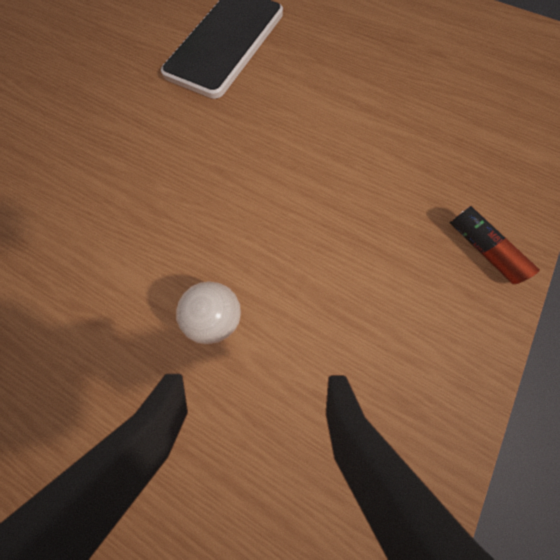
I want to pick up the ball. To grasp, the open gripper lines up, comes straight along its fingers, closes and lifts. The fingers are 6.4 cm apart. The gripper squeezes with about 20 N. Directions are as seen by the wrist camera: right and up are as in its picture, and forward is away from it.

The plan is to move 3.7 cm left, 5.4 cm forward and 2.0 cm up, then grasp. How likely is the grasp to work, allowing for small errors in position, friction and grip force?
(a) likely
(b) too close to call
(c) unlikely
a
